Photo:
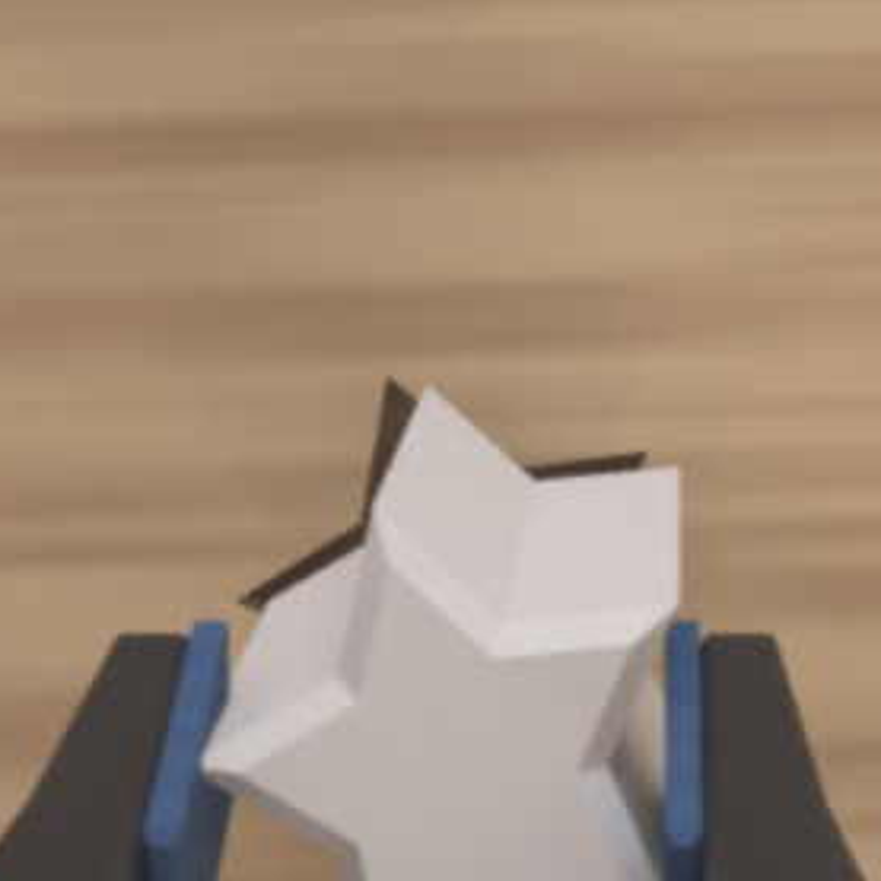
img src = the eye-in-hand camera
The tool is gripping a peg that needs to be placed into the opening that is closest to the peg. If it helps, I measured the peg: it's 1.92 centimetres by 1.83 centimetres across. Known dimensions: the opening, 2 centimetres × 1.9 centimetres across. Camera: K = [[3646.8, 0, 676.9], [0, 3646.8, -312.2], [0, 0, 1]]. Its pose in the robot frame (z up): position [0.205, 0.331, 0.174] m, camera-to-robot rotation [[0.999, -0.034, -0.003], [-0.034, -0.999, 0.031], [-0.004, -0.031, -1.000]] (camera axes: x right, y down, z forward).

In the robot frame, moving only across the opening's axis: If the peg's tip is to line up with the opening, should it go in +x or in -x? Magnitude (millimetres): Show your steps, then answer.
Move right ≈ -1.5 mm, along [1.00, -0.03, 0.00]
Move down in the image ≈ 0.2 mm, along [-0.03, -1.00, 0.00]
x: -1.5 × 1.0 + 0.2 × -0.03 = -1.5 mm
So: 1.5 mm -x
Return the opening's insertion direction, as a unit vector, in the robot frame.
[0.00, 0.00, -1.00]
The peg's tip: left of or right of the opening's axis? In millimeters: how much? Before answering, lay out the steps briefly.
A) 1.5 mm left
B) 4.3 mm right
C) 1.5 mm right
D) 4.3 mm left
Tip at (497, 595), opening at (465, 593)
Gap along the axis ≈ 1.4 mm
Pushed straight in, it lands at (499, 588)
Its miss has a component of 33.7 px right
Scale that way ≈ 22.07 px/mm
Offset = 33.7 / 22.07 = 1.5 mm
So: C
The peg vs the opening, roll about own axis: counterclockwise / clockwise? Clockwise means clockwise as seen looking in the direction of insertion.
Clockwise
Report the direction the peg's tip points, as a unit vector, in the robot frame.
[0.00, 0.00, -1.00]
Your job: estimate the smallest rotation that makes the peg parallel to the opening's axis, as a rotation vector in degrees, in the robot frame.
[0, 0, 0]
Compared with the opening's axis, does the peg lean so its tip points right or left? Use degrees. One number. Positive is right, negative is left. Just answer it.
0
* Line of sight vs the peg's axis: 13°
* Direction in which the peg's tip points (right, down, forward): [0.00, 0.03, 1.00]
